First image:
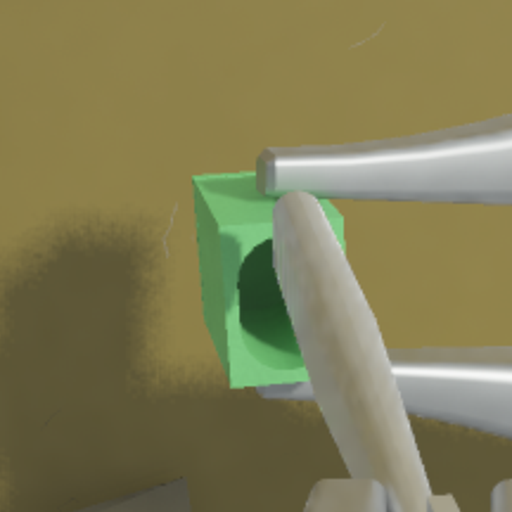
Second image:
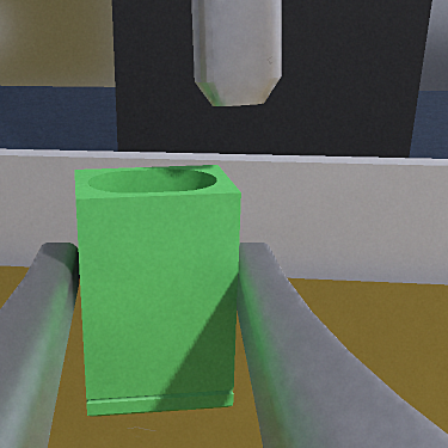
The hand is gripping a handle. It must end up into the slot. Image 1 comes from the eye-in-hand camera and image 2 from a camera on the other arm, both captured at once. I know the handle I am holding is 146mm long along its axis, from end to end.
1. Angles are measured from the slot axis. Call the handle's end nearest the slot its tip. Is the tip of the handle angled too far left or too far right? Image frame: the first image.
Too far right
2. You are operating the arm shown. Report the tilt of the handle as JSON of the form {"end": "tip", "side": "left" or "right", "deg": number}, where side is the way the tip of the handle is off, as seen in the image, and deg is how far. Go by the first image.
{"end": "tip", "side": "right", "deg": 4}
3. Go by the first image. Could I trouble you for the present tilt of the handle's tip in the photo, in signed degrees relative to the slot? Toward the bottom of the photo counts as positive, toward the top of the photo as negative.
-2°
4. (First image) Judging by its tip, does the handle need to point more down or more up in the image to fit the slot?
down
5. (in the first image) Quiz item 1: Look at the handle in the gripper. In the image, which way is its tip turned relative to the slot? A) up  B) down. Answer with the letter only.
A
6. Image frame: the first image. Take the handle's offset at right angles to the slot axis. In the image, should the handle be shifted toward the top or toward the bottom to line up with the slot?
Toward the bottom
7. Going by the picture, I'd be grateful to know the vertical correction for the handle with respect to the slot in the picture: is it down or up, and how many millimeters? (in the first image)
Down, 14.2 mm
